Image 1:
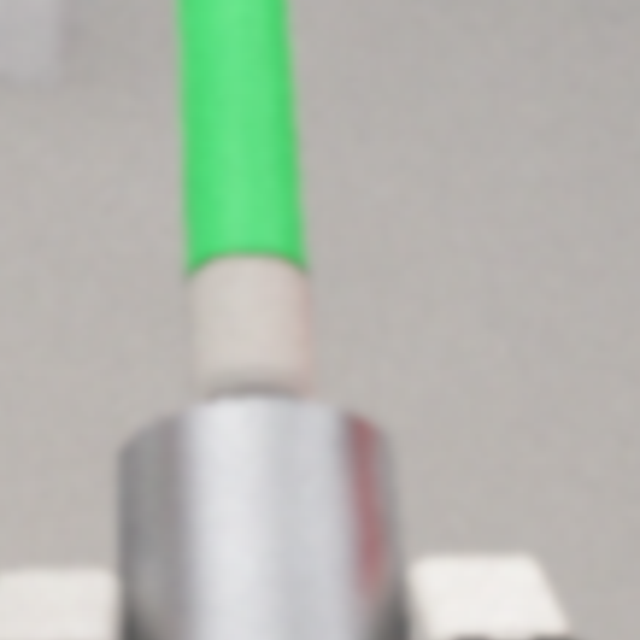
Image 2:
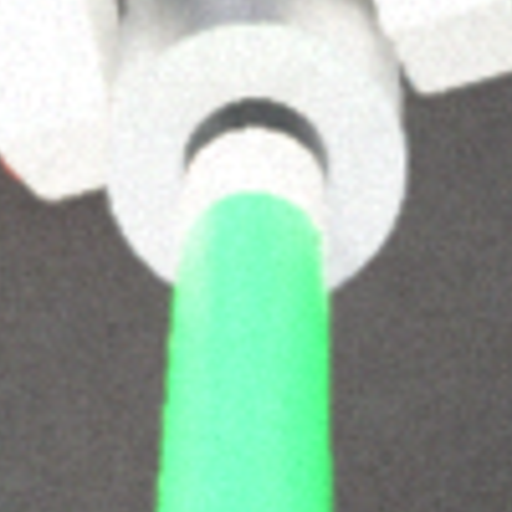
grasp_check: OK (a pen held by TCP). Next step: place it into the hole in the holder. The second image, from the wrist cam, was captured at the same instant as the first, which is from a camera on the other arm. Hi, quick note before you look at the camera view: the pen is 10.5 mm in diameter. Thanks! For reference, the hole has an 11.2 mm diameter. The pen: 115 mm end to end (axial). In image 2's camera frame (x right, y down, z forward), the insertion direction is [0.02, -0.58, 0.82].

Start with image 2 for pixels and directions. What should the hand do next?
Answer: It's lined up and straight, so slide it straight in.
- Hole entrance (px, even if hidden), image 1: (256, 458)
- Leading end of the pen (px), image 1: (253, 404)
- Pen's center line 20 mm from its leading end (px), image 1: (242, 191)
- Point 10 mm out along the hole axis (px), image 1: (250, 345)
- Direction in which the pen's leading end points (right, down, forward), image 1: [0.01, 0.81, -0.59]
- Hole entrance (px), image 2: (255, 169)
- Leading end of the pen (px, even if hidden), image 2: (254, 194)
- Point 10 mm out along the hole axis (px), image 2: (254, 223)
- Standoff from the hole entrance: 4.7 mm
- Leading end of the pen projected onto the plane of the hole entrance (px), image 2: (255, 169)
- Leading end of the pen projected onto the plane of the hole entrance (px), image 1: (256, 458)
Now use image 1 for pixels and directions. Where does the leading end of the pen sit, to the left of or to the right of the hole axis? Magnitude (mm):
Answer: 0.0 mm
